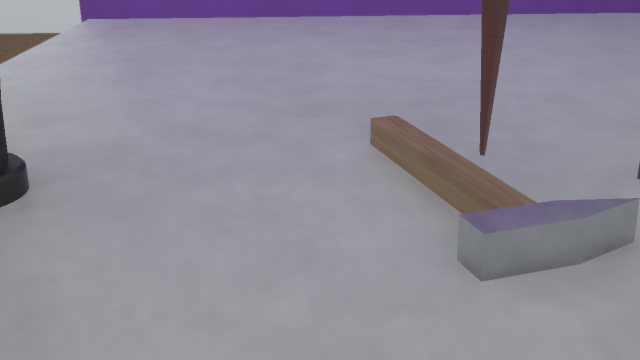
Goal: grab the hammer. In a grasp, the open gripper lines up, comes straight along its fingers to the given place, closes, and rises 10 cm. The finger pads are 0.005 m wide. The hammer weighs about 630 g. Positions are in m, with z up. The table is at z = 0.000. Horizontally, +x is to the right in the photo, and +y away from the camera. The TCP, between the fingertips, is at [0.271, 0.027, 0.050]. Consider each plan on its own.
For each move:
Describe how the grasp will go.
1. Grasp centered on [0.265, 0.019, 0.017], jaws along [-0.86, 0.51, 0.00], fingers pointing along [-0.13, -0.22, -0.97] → It slips out of the fingers as they lift.
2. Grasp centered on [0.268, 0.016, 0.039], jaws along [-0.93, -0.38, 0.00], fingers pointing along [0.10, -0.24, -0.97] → The fingers miss it, and close on air.
